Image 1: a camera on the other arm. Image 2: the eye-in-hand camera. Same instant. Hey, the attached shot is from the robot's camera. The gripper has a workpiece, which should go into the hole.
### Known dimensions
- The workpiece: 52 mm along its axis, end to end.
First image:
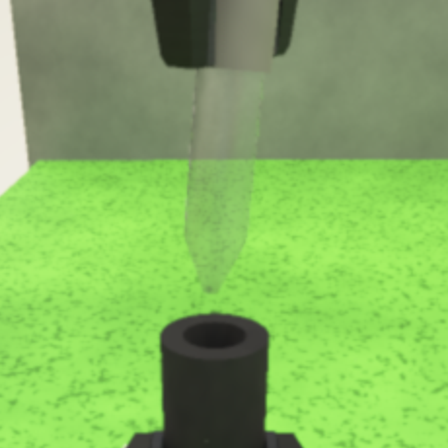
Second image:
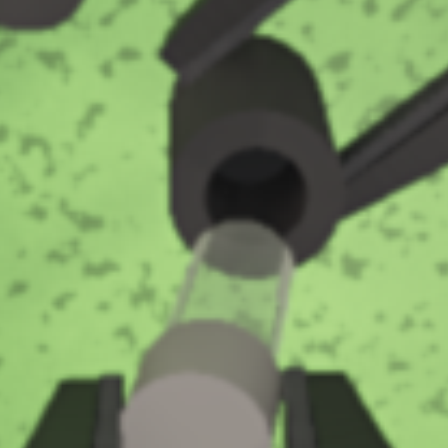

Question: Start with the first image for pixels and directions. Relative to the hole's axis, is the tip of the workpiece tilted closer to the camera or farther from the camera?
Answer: Closer
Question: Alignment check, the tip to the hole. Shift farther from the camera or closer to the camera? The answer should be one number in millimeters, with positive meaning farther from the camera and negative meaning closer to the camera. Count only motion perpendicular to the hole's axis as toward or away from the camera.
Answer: -1.9
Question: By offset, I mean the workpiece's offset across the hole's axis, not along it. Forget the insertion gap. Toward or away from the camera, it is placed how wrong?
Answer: Too far away from the camera
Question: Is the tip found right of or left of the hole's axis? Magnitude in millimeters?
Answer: 0.9 mm left
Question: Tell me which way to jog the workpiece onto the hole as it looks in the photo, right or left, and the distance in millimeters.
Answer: Right, 0.9 millimeters
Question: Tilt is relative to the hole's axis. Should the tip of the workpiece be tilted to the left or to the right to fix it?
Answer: The tip should be tilted to the right.
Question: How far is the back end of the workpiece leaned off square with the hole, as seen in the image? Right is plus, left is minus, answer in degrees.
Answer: 5°
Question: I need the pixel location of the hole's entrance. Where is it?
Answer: (214, 334)
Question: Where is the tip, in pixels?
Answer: (210, 292)
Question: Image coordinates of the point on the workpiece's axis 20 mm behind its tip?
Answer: (219, 185)
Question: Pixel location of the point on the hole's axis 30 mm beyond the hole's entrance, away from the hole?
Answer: (215, 178)
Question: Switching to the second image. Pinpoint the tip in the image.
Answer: (250, 236)
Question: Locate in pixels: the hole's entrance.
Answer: (256, 196)
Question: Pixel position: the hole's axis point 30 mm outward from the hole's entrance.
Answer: (267, 294)
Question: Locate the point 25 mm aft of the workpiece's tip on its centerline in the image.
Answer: (226, 323)
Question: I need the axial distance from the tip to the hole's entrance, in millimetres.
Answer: 8.1
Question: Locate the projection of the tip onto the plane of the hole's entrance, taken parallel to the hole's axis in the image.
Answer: (248, 212)
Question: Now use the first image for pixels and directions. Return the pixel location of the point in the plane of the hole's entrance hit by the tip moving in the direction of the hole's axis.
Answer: (210, 330)
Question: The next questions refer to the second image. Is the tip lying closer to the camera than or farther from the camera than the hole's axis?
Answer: Farther
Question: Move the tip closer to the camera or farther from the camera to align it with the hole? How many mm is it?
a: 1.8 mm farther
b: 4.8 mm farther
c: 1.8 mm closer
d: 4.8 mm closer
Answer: c
